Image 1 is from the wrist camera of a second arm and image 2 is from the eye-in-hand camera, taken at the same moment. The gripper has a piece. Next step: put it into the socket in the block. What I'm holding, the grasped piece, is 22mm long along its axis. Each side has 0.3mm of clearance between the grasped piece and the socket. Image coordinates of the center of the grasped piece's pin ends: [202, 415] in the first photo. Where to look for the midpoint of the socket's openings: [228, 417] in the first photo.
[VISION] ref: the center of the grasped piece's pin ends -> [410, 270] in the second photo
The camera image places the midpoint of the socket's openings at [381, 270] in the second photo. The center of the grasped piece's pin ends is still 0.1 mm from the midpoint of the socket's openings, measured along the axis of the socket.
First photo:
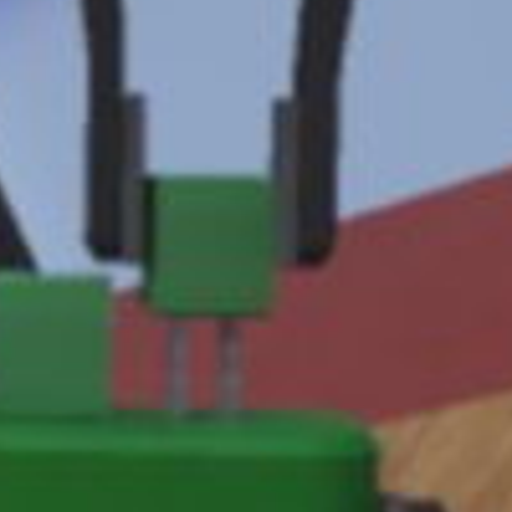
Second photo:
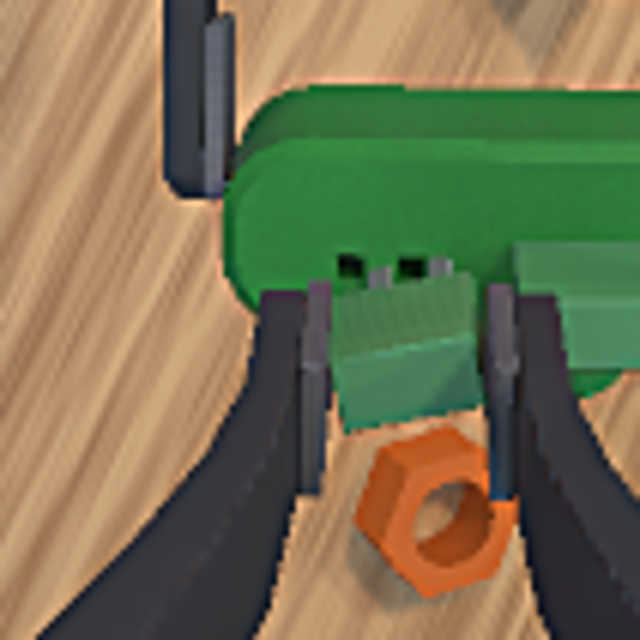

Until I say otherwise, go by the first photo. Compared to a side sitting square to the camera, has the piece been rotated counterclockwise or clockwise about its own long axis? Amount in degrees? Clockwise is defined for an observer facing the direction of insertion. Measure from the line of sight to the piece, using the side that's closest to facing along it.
Hard to tell from this view: probably between 3 degrees clockwise and 31 degrees counterclockwise. I'd look again from closer, or from another side.
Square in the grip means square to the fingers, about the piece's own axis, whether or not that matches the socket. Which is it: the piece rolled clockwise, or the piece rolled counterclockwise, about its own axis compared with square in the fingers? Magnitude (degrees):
counterclockwise, 13 degrees
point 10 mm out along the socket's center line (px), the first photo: [231, 310]
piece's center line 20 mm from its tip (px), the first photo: [208, 199]
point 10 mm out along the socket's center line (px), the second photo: [378, 318]
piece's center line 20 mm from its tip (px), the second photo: [408, 372]
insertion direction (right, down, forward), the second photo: [-0.02, -0.27, 0.96]
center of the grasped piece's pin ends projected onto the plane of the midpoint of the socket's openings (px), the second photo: [410, 269]
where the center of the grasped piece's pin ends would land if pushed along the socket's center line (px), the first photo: [202, 417]
